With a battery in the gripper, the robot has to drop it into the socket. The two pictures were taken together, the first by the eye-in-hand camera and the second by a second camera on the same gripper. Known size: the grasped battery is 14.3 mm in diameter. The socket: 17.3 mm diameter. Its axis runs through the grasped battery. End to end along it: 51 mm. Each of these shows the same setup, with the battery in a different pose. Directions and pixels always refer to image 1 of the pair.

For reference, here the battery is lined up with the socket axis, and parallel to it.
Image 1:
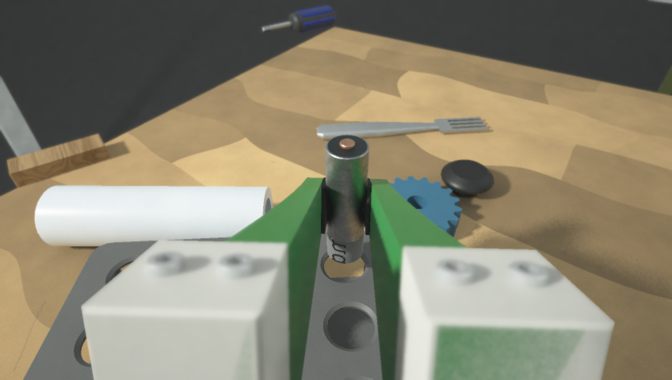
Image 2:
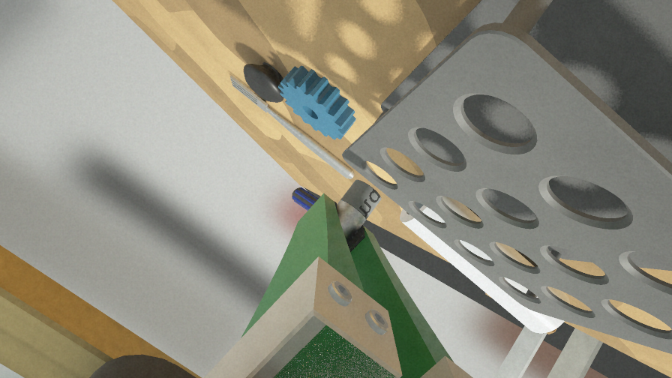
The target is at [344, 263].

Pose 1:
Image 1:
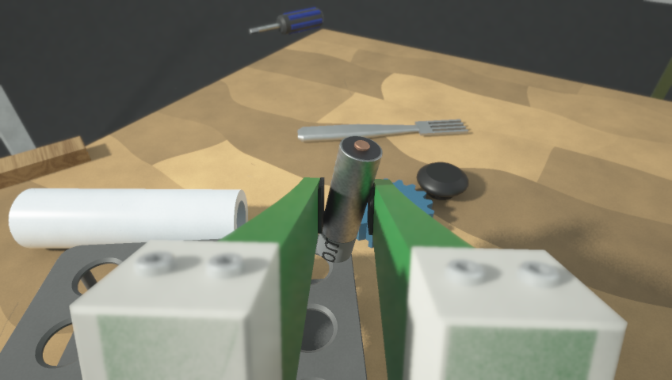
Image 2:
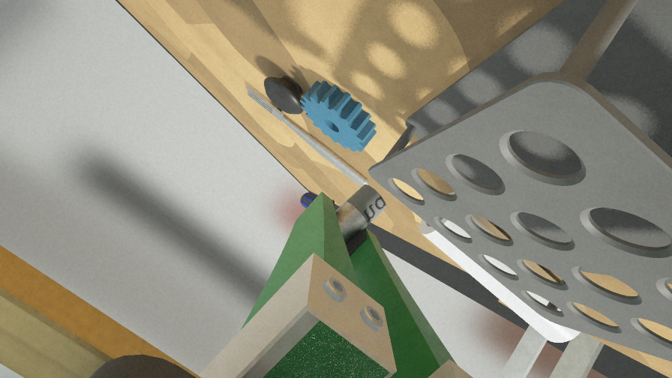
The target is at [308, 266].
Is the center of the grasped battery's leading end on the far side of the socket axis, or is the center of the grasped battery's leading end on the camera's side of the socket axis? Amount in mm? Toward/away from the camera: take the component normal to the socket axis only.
Camera's side, 1 mm

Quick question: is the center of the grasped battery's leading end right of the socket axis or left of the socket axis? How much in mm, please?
Right, 11 mm

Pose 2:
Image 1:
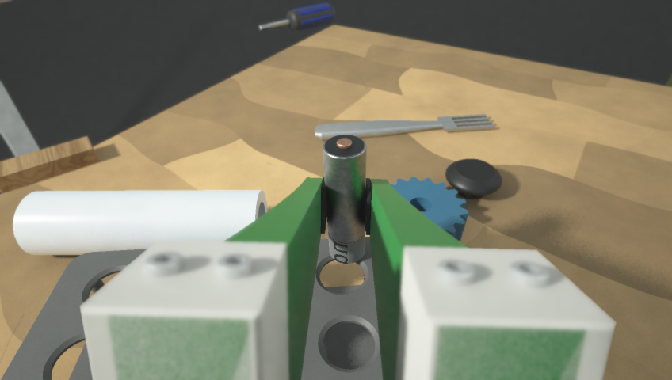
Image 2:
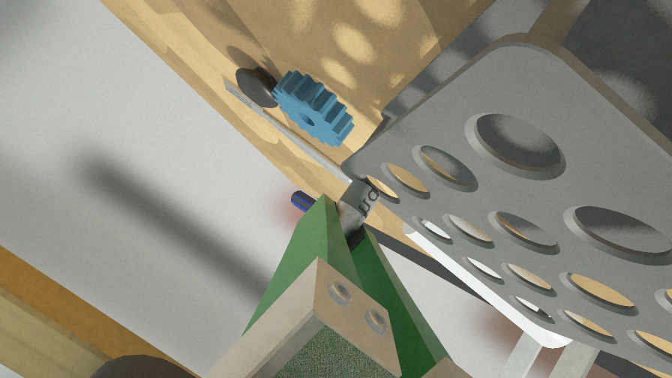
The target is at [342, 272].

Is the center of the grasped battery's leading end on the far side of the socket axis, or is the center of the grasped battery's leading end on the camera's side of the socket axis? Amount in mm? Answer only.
Far side, 11 mm

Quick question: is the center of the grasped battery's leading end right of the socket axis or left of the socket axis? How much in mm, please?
Right, 2 mm
